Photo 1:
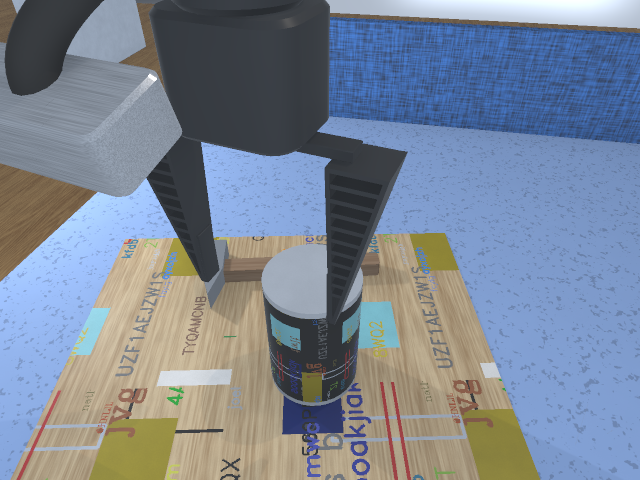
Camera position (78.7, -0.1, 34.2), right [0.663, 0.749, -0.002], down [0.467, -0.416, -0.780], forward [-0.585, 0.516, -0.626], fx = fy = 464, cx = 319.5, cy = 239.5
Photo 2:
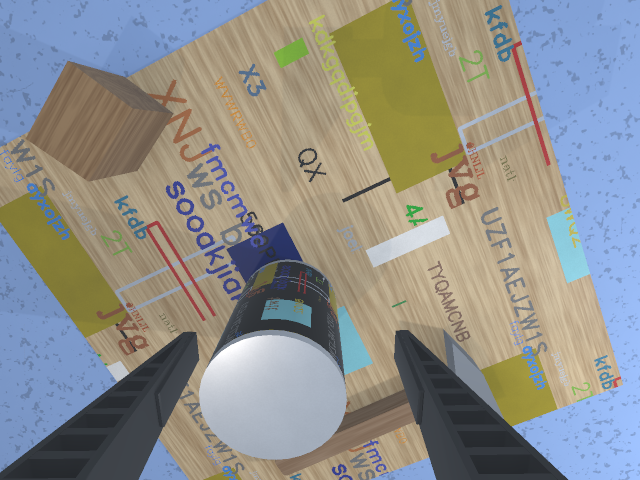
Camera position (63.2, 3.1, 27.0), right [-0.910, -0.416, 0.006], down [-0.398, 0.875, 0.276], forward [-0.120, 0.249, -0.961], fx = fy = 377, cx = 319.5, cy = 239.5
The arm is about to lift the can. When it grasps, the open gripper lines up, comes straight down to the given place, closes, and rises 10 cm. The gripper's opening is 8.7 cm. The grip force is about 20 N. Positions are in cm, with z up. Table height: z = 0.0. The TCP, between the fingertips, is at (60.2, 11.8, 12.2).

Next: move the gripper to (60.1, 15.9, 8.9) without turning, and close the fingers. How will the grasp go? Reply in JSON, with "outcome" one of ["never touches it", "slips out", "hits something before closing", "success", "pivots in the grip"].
{"outcome": "success"}

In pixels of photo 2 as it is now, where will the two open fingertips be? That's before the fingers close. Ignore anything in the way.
(193, 374) and (350, 373)

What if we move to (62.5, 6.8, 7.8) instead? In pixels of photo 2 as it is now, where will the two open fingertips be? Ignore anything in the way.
(214, 204) and (383, 203)

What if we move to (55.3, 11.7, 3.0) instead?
(306, 297) and (431, 296)

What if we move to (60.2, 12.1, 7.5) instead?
(221, 305) and (375, 303)

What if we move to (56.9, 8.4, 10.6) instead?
(299, 296) and (482, 294)

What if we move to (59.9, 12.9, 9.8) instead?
(211, 340) and (381, 339)

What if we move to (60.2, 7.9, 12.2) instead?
(229, 271) and (437, 270)
